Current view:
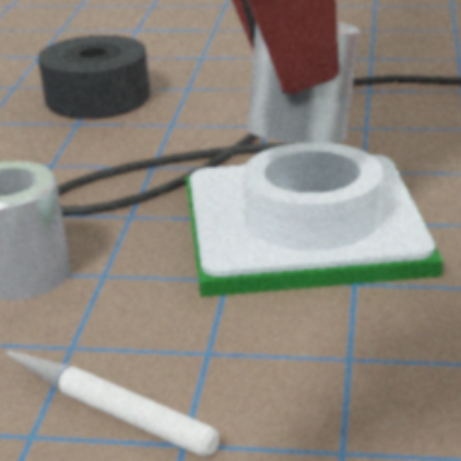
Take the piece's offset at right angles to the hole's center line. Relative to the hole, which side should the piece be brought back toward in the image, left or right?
Right
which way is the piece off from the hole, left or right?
left
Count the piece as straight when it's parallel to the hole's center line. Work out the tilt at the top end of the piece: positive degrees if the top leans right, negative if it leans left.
+6°
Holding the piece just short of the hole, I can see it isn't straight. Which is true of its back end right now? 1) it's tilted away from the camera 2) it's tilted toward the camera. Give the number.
1
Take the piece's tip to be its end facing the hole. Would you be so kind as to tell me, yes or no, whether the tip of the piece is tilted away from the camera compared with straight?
No
